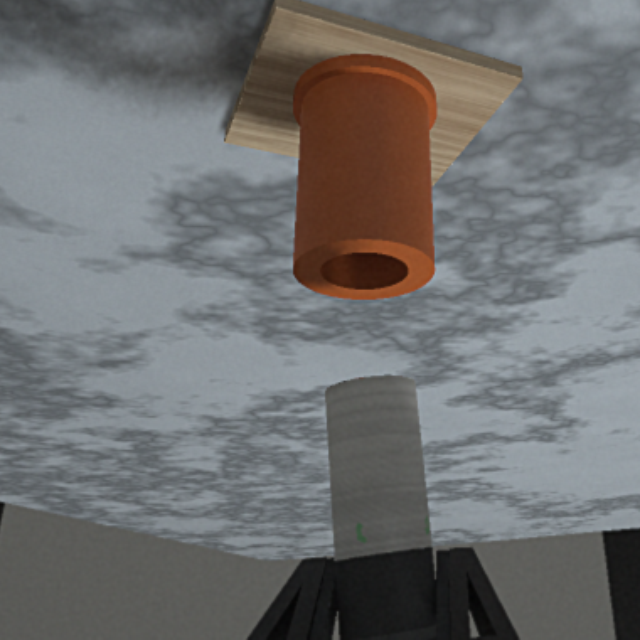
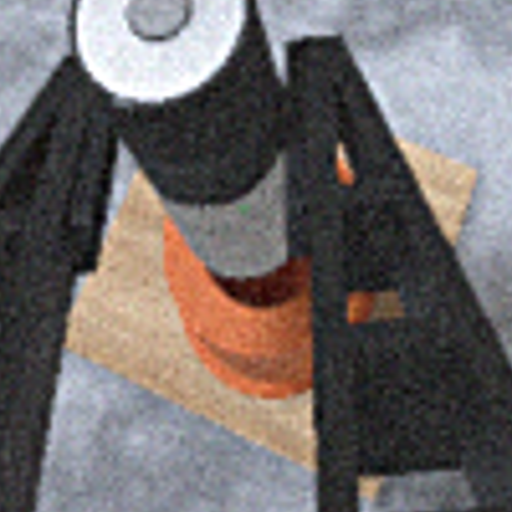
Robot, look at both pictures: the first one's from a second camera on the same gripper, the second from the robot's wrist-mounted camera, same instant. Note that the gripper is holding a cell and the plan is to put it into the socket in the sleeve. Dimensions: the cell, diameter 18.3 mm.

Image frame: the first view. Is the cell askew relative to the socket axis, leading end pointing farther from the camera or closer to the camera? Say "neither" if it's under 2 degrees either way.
closer
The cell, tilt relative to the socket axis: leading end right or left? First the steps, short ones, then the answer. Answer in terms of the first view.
Leading end at x=370, y=385
30 mm back along its center line: x=383, y=542
If it were straight, that would be at x=370, y=542
The difference has a component of 13.3 px right
At about 5.39 px/mm, that's 13.3 / 5.39 = 2.5 mm
Its back end leans asin(2.5 / 30) = 5° that way, so its leading end points left
Answer: left
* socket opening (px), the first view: x=364, y=271
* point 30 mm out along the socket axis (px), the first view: x=363, y=406
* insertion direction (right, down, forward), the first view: [-0.07, -0.88, 0.47]
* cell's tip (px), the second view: x=247, y=201
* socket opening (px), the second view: x=265, y=235
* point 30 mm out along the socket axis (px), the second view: x=255, y=195
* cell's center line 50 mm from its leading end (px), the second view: x=185, y=67
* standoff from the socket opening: 25.7 mm
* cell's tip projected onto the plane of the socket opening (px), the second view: x=256, y=235
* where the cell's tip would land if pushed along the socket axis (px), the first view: x=370, y=271
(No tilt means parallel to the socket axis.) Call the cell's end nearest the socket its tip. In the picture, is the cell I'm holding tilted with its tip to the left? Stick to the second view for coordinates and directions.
No
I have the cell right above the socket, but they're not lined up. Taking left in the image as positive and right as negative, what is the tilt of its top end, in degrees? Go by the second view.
5°
